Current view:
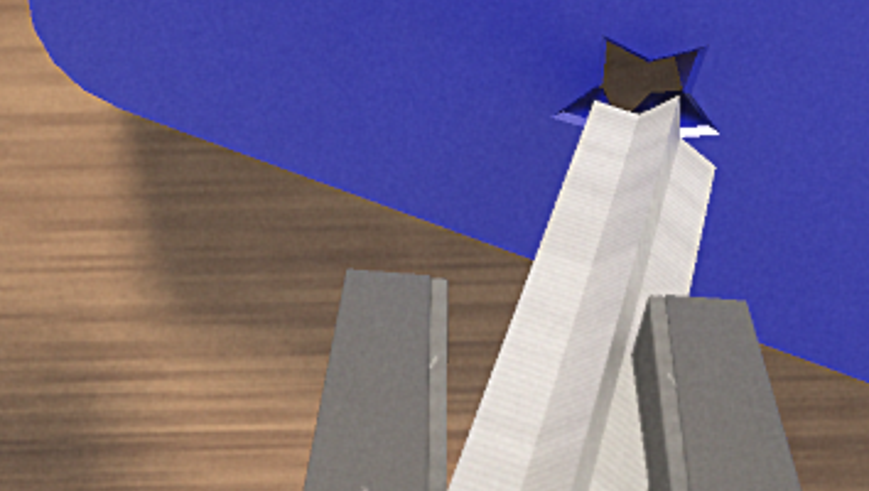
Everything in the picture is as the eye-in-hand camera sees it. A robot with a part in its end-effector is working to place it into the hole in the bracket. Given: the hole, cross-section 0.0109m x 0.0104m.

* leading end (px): [644, 149]
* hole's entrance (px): [641, 102]
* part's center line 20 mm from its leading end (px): [599, 300]
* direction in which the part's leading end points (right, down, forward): [0.24, -0.43, 0.87]
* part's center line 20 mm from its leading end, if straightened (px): [682, 337]
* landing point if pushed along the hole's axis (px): [637, 112]

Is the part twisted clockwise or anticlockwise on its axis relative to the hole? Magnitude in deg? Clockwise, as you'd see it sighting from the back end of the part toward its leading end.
19° anticlockwise

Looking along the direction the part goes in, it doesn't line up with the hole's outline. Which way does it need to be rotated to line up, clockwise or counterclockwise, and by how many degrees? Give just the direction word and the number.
clockwise 19

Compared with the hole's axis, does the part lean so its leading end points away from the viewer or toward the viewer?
away

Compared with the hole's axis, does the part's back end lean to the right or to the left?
left

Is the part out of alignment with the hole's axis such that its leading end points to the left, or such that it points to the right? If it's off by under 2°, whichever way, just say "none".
right

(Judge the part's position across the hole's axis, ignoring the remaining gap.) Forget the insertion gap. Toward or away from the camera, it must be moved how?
Toward the camera

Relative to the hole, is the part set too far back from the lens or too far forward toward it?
Too far back from the lens, 1 mm.
